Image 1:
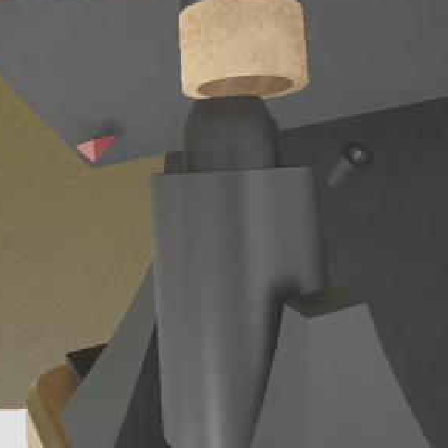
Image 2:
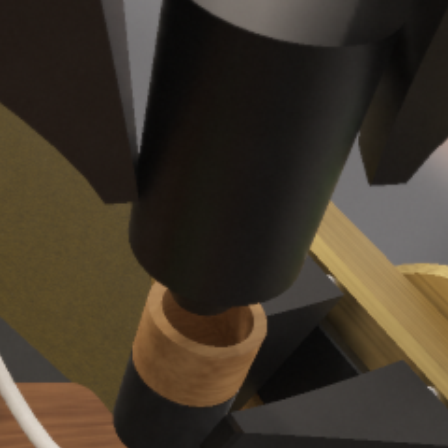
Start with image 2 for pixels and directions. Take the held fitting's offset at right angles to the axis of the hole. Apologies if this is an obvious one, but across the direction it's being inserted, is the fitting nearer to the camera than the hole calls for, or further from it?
further

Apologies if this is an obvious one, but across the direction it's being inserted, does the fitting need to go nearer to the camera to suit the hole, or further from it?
nearer

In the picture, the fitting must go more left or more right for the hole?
More right

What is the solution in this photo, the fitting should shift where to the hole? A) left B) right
B

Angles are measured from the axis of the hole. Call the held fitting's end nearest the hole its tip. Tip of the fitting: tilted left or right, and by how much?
Right by 4°

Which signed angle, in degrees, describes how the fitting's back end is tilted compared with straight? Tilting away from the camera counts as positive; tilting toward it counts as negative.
-5°

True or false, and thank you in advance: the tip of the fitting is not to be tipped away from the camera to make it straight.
True
